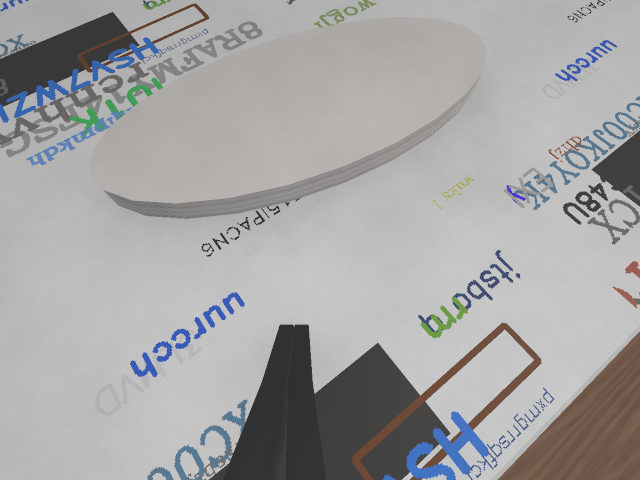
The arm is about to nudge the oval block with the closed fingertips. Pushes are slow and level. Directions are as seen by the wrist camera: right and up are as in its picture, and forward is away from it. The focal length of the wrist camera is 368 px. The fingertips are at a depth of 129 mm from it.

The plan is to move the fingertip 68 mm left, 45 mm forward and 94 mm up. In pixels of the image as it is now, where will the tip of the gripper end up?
[156, 117]

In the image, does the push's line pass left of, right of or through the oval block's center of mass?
Left of it

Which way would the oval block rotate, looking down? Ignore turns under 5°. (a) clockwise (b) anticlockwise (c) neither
a
